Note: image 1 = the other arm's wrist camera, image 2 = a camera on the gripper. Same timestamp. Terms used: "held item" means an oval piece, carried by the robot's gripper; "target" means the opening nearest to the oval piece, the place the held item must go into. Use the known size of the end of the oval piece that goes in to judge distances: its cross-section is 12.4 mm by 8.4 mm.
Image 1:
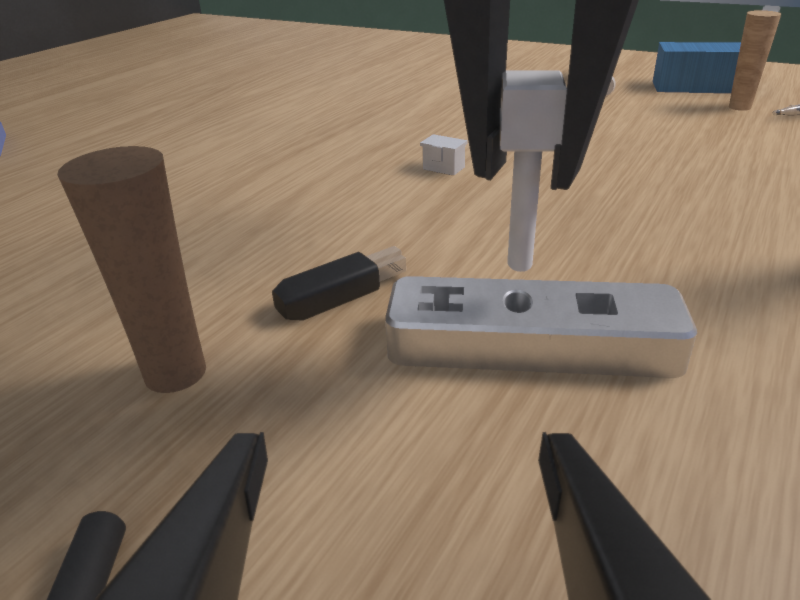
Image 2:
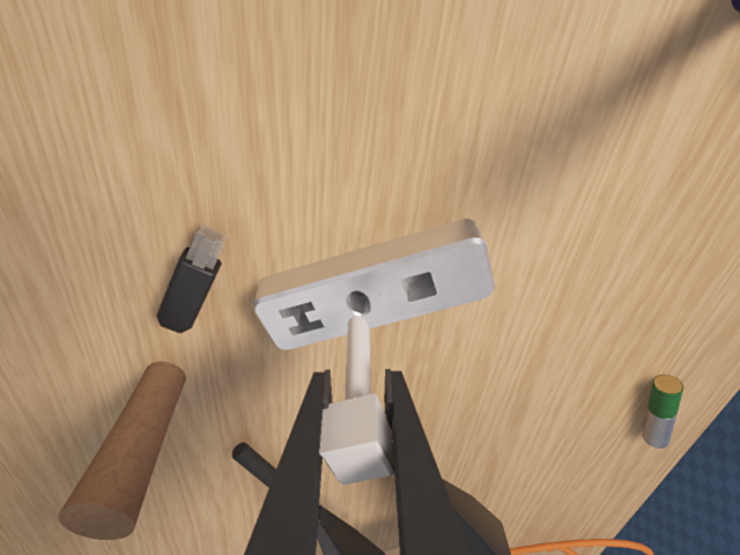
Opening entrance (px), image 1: (517,300)
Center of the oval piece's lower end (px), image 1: (519,262)
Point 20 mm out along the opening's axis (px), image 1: (521,251)
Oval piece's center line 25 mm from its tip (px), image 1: (525,193)
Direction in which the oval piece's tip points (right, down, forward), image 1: [0.04, 0.83, 0.56]
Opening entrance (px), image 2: (359,303)
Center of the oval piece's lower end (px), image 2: (358,328)
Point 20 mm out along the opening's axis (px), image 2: (359,334)
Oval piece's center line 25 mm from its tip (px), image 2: (358,374)
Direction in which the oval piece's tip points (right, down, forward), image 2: [-0.02, -0.58, 0.82]
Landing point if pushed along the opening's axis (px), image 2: (358,303)
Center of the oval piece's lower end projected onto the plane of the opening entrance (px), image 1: (516,300)

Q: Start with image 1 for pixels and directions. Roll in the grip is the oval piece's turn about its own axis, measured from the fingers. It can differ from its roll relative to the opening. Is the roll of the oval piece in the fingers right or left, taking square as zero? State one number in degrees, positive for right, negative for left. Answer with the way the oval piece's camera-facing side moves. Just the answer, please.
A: 18

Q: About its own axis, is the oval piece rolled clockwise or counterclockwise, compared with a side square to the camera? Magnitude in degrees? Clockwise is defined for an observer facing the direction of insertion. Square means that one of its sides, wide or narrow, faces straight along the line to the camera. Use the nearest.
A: 4° counterclockwise

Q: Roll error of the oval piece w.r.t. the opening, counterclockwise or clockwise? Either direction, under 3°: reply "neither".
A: neither

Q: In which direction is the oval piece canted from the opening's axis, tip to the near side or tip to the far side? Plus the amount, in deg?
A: 0°

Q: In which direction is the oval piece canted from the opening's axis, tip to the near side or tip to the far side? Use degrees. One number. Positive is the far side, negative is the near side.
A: 0

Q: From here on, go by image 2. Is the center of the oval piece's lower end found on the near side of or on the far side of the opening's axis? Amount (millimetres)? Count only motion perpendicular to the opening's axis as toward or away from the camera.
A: 0.1 mm to the far side

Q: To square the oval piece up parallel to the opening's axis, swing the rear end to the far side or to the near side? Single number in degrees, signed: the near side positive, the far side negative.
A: 0
